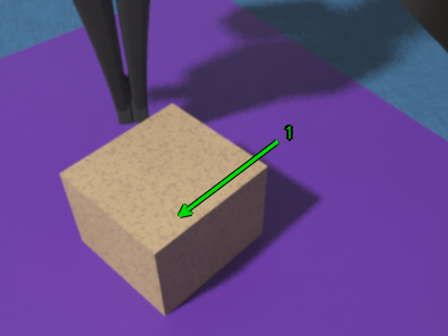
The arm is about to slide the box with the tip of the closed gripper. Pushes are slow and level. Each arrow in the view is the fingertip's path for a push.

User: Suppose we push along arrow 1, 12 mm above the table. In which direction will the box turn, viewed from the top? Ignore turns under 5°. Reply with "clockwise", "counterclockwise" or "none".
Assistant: none
